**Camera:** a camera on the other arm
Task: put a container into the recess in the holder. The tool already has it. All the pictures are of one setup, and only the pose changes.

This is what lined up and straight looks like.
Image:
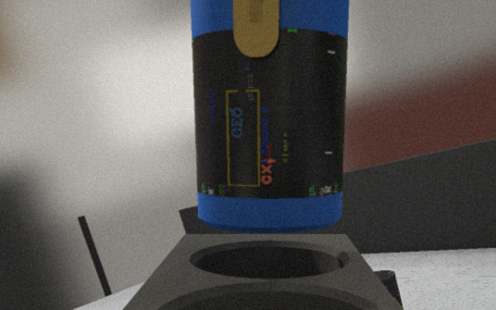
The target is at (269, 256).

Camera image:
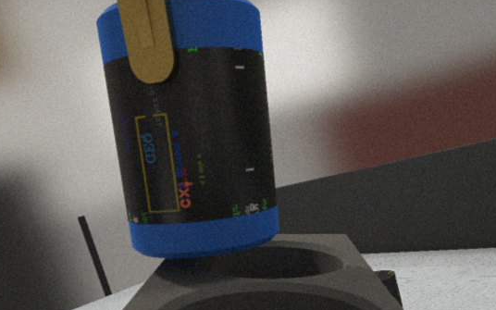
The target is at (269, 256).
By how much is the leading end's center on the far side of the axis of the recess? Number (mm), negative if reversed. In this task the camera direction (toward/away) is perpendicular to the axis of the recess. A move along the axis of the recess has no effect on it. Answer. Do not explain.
-4.6
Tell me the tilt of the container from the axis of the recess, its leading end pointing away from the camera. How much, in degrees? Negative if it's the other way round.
-1
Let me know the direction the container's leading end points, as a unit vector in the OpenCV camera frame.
[0.09, 0.97, 0.24]

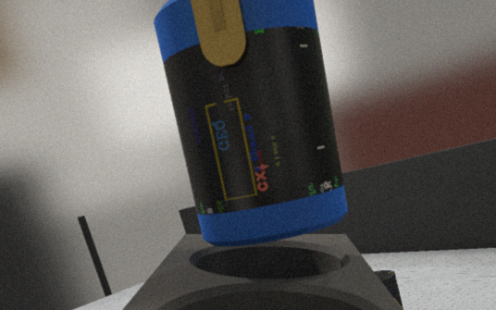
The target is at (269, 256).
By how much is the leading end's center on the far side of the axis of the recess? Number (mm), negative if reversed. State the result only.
-5.4
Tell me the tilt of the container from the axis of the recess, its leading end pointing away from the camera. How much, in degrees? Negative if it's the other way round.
-2
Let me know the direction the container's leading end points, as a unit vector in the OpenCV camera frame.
[0.19, 0.96, 0.22]

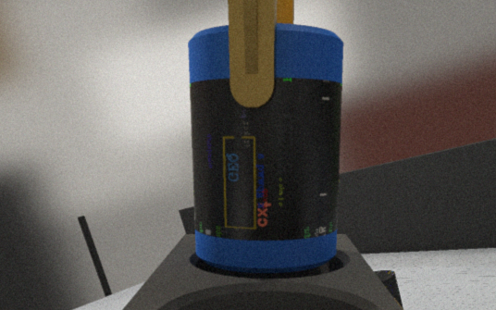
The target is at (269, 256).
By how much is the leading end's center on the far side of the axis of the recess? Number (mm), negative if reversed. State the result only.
0.2
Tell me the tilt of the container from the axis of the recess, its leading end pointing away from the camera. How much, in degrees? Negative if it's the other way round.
0
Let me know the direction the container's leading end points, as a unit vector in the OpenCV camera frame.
[0.00, 0.97, 0.26]

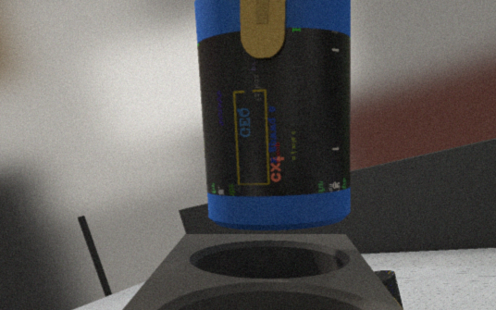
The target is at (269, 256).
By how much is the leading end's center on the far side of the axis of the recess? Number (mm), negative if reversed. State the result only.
2.3
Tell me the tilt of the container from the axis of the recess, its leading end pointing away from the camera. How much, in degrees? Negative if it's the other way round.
-1
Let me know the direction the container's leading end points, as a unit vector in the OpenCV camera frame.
[0.04, 0.97, 0.25]

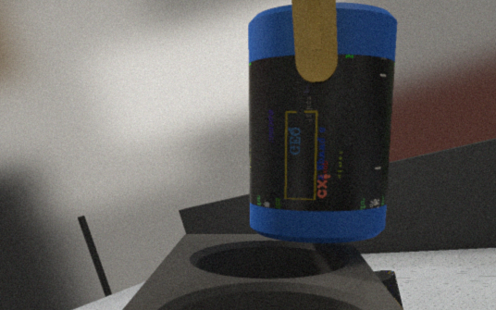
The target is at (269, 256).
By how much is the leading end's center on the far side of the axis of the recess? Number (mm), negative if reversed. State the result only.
10.2
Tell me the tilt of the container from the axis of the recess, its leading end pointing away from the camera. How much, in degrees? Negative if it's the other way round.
0
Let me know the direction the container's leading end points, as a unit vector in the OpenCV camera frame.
[0.00, 0.97, 0.26]

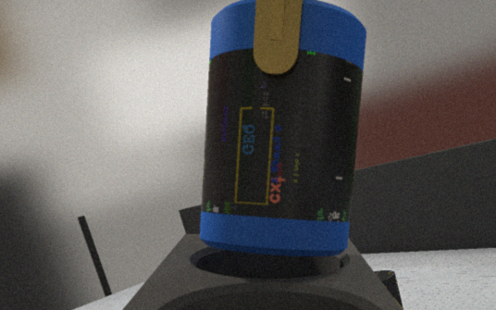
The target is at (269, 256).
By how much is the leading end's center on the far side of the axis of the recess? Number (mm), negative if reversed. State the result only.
-7.6
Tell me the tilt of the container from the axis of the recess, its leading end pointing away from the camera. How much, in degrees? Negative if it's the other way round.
-8
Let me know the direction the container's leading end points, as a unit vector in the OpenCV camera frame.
[-0.07, 0.99, 0.13]
